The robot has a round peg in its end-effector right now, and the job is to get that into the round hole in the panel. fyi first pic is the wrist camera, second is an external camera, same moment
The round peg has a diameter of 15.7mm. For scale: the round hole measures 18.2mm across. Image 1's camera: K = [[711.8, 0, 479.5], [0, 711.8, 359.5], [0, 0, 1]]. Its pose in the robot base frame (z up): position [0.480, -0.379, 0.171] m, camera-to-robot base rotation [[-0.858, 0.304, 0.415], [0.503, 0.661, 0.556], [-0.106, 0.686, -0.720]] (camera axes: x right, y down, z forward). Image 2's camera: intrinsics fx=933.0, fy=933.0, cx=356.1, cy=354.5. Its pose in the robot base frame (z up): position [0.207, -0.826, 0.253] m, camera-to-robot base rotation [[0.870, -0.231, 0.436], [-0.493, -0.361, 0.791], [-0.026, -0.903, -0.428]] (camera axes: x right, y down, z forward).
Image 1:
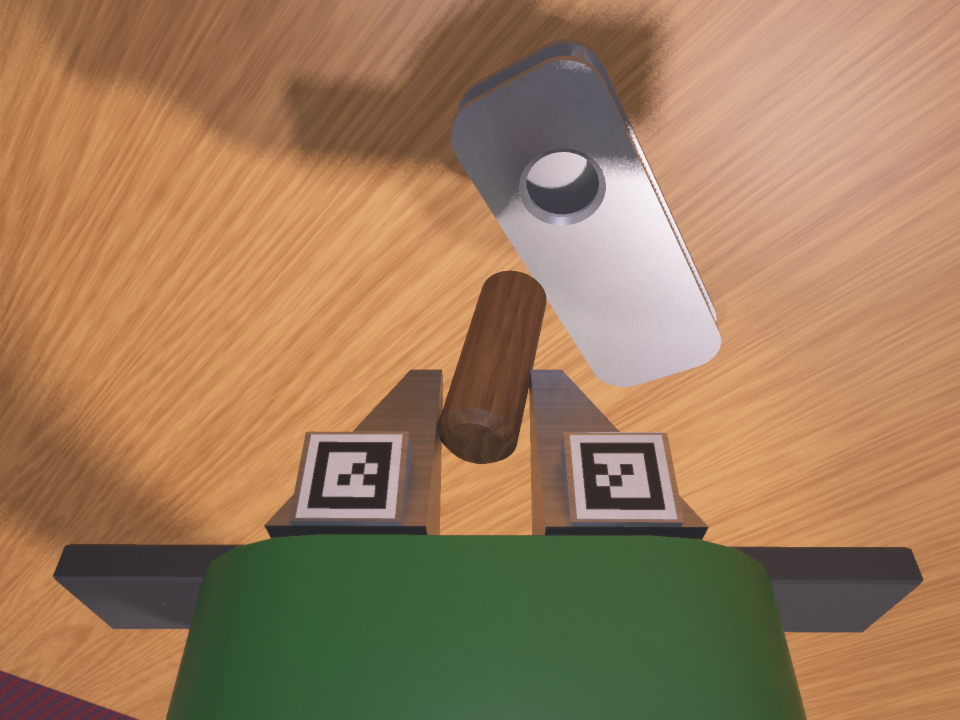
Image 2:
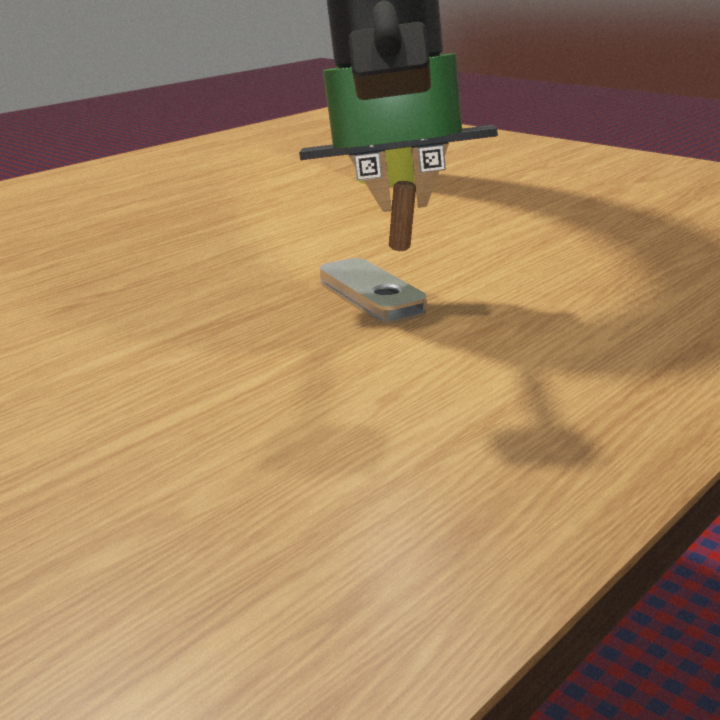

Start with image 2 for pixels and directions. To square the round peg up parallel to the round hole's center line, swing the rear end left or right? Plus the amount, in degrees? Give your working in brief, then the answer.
Tip at (399,248)
30 mm back along its center line: (402,207)
If it were straight, that would be at (399,207)
The difference has a component of 3.9 px right
At about 1.45 px/mm, that's 3.9 / 1.45 = 2.7 mm
Its rear end leans asin(2.7 / 30) = 5° that way, so its tip points left
So: 5° left

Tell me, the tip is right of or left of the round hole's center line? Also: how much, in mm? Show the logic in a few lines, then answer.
Tip at (399,248), round hole at (386,289)
Gap along the axis ≈ 25.4 mm
Pushed straight in, it lands at (399,282)
Its miss has a component of 13.0 px right
Scale that way ≈ 1.41 px/mm
Offset = 13.0 / 1.41 = 9.2 mm
So: 9.2 mm right

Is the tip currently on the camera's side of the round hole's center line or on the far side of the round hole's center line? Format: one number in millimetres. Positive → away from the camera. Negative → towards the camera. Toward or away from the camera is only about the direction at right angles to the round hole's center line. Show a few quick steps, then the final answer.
Image 2: tip at (399,248), round hole at (386,289)
Image 1: tip at (514,292), round hole at (562,188)
Let g be the gap along the axis, d the offset away from image 2's camera, and s the offset to the right in image 2
s ≈ 9.3 mm
In image 2 it looks 28.7 mm out along the axis: 0.93 g + 0.36 d = 28.7
In image 1 it looks 24.2 mm out along the axis: 0.5 g + 0.87 d - 0.05 s = 24.2
Solving: g = 25.6 mm, d = 13.7 mm
So: 13.7

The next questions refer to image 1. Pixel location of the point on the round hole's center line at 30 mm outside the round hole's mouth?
(559,259)

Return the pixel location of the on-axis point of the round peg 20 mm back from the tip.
(500,348)

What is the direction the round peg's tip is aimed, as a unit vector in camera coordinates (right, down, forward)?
[0.20, -0.67, 0.72]

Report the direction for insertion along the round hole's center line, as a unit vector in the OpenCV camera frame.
[0.11, -0.69, 0.72]

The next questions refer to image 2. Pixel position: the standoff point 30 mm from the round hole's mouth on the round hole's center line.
(386,249)

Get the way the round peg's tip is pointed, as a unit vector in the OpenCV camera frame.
[-0.06, 0.90, 0.44]

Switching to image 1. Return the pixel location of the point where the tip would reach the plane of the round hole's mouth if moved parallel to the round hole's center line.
(521,232)
